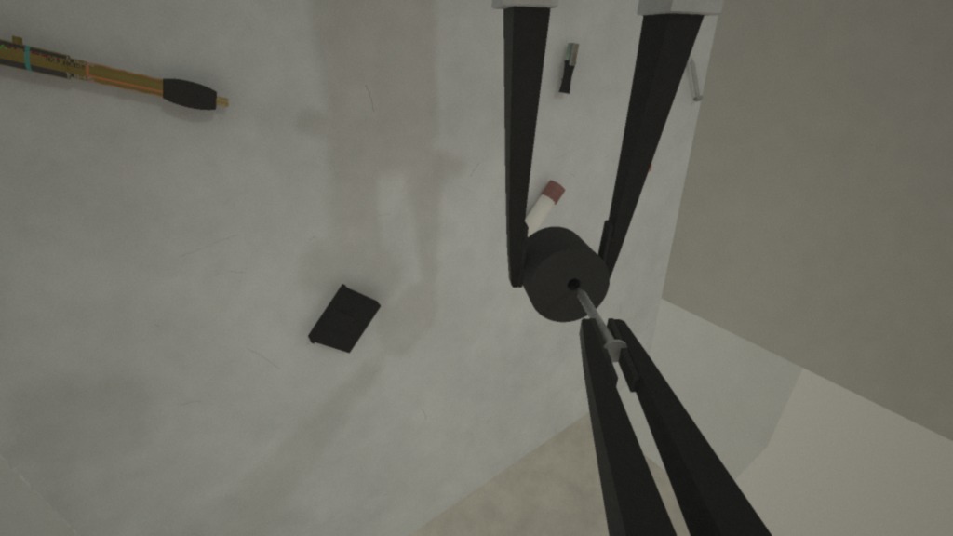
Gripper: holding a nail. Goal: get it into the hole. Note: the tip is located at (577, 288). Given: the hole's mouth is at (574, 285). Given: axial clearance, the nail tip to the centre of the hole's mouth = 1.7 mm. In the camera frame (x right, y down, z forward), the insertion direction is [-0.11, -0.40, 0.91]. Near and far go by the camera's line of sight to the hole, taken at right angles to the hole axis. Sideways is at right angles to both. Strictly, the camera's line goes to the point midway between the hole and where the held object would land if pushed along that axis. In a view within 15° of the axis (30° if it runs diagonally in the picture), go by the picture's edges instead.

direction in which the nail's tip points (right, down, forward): [-0.04, -0.41, 0.91]
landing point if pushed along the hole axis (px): (576, 286)
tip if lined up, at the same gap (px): (575, 286)
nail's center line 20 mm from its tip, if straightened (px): (595, 312)

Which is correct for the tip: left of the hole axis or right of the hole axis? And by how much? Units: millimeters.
0.4 mm right

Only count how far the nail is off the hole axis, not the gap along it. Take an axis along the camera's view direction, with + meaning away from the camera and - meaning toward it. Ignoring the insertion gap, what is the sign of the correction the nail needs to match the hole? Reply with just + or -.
-

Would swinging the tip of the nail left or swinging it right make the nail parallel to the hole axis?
left

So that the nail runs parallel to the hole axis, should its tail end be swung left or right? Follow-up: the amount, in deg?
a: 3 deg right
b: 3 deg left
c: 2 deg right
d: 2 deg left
a
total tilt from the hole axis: 4 deg
